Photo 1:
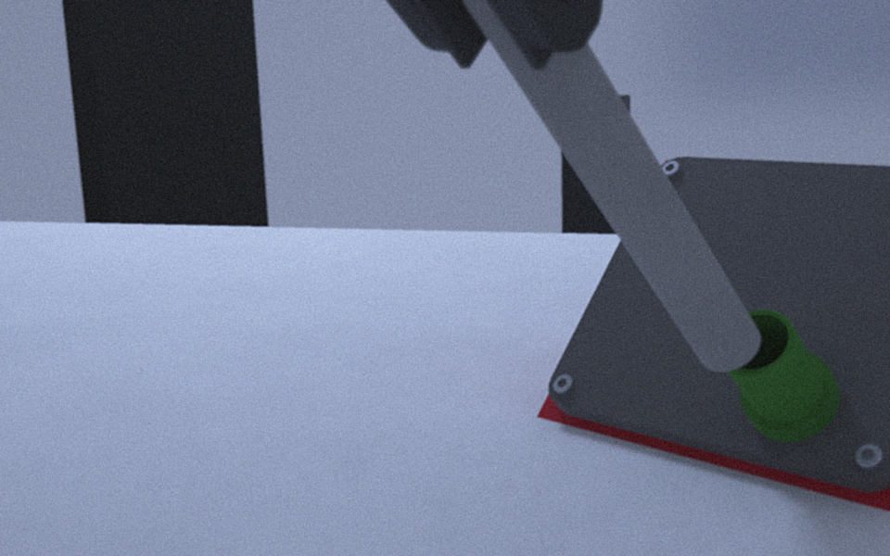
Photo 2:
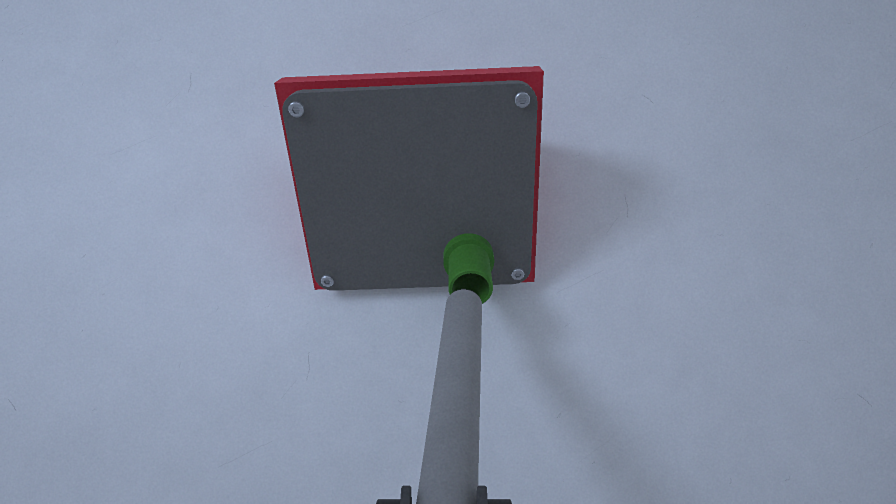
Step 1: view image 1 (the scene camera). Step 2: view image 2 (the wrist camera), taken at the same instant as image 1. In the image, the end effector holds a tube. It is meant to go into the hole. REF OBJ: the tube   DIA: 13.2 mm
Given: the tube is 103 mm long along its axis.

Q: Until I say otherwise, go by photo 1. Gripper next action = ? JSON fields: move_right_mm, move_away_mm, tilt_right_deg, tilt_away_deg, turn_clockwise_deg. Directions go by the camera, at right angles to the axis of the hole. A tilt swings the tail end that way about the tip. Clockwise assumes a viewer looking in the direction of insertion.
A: {"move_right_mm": 5.0, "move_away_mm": 0.8, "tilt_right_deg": -1, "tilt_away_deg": -6, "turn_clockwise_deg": 0}
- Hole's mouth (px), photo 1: [755, 341]
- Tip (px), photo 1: [729, 345]
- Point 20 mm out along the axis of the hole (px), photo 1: [721, 287]
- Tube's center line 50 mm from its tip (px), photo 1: [624, 178]
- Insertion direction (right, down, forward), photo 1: [0.52, 0.56, 0.64]
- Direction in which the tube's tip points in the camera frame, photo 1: [0.53, 0.64, 0.56]
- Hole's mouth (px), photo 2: [470, 289]
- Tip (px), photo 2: [463, 305]
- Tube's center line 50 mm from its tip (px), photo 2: [456, 396]
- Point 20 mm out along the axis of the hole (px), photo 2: [473, 321]
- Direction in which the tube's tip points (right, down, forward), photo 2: [0.07, -0.41, 0.91]
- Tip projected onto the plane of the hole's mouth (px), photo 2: [463, 299]
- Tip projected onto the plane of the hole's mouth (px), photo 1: [736, 356]
